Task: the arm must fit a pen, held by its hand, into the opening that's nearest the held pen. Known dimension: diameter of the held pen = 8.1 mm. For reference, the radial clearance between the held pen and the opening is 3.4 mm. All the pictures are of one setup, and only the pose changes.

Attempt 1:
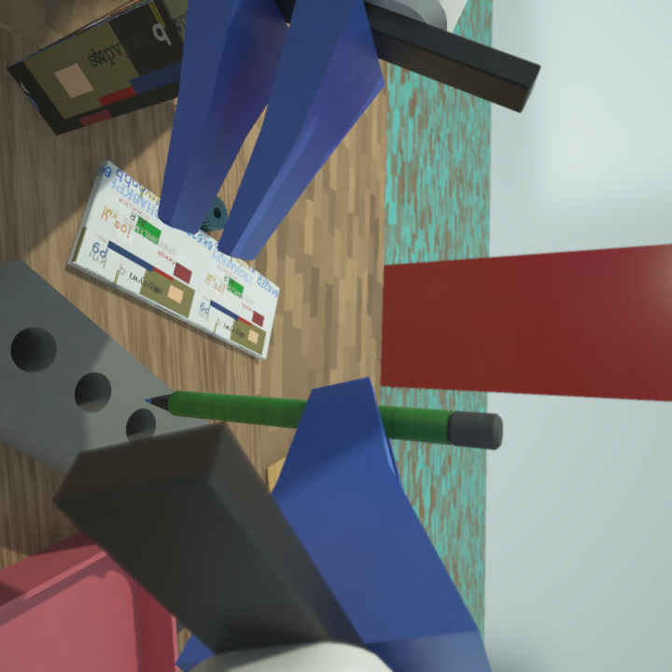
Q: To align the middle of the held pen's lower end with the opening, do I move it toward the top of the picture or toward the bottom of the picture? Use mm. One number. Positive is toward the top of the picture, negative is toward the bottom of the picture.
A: 1.2
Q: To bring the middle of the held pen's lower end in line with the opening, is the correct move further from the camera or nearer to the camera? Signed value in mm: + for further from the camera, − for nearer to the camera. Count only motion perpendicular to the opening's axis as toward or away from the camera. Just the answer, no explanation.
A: 1.1

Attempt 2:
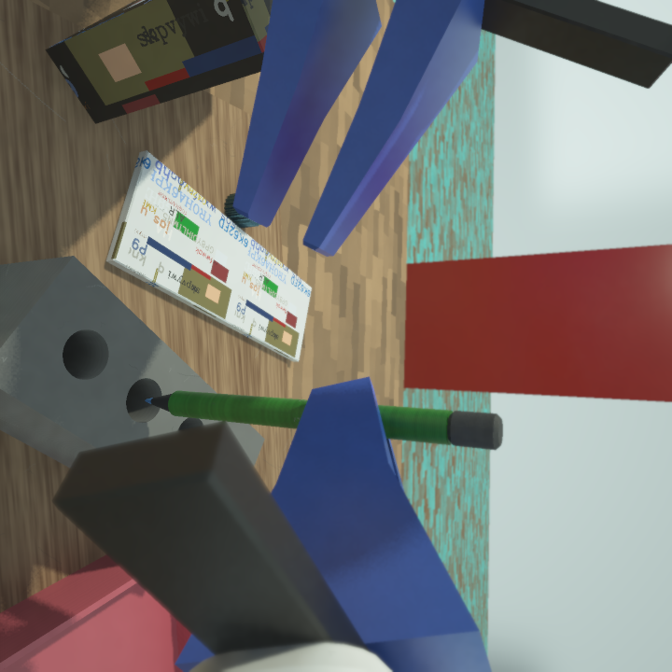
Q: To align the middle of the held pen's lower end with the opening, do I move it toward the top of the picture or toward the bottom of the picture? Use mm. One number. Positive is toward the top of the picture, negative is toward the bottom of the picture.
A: 0.0
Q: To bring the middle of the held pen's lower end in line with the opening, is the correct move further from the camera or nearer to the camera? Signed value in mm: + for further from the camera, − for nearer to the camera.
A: 0.0
